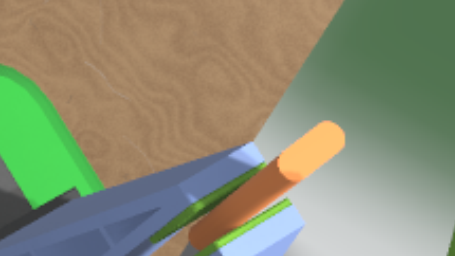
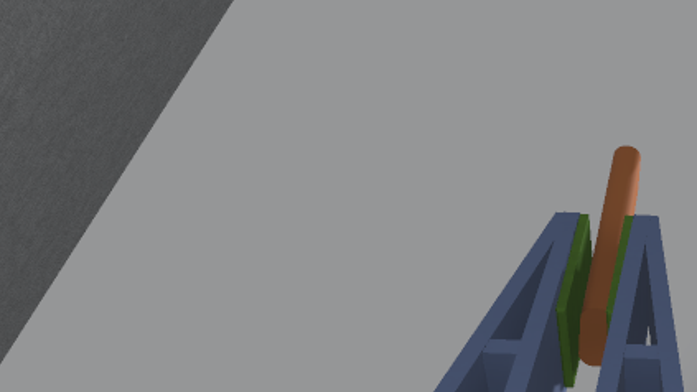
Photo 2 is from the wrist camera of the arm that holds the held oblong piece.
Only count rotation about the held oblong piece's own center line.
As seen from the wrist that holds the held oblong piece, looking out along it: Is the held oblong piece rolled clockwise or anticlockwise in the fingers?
clockwise
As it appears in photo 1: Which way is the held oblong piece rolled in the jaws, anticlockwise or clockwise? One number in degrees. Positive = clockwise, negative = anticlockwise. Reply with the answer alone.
-6.2
